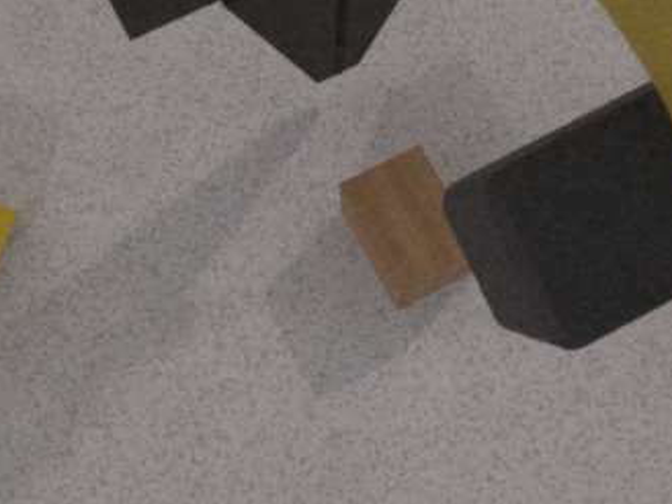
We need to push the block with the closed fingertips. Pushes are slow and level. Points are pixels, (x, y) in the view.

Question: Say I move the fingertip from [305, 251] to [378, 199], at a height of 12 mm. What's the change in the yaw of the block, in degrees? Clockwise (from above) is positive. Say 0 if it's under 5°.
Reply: 40

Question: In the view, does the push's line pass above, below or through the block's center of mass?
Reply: Above it

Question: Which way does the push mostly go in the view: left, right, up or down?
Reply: right
